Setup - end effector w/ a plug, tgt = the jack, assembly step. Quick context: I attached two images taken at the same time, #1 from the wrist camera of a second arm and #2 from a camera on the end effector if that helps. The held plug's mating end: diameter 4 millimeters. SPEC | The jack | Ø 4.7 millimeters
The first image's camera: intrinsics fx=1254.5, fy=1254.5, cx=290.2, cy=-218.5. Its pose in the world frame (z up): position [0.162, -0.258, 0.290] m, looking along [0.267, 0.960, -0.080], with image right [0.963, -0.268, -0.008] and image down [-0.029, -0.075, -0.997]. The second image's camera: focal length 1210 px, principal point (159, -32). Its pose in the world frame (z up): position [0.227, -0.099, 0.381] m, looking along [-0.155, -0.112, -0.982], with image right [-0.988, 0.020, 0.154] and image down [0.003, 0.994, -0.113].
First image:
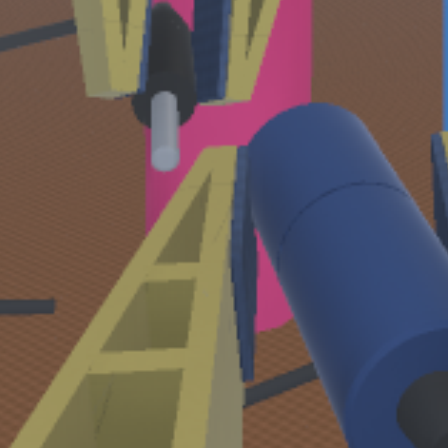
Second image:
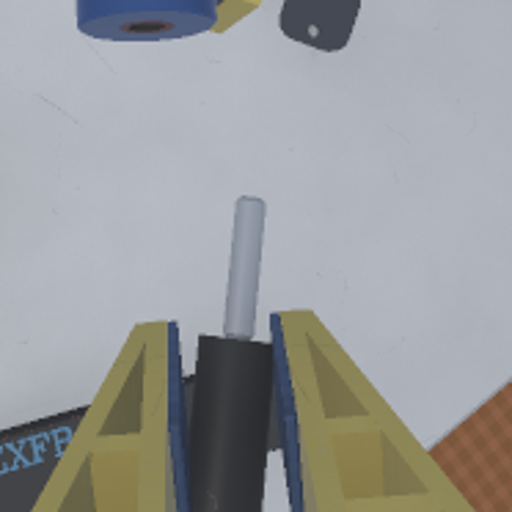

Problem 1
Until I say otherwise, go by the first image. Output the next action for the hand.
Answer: Swing the plug's rear end 8° left and 4° to the near side, pivoting on its tip. Shift the plug 17 mm right and 4 mm to the near side. Then push it straight in.
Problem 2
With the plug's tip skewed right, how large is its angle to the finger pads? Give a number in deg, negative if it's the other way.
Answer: -11
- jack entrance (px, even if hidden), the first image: (306, 165)
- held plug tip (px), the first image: (165, 161)
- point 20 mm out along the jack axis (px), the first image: (267, 92)
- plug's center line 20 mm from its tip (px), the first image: (164, 95)
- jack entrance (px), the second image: (147, 27)
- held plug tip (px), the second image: (251, 197)
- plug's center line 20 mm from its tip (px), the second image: (236, 355)
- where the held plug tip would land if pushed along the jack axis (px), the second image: (241, 42)
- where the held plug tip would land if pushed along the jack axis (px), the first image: (194, 247)
